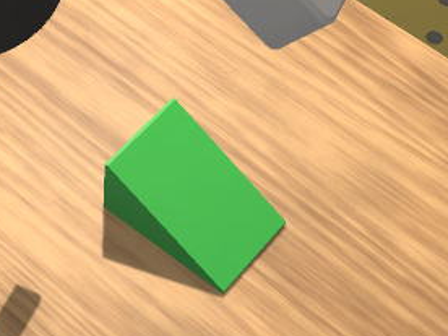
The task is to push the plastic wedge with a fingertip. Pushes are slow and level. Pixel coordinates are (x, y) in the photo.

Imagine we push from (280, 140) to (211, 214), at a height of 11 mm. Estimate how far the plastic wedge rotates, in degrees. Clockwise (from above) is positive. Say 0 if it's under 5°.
36
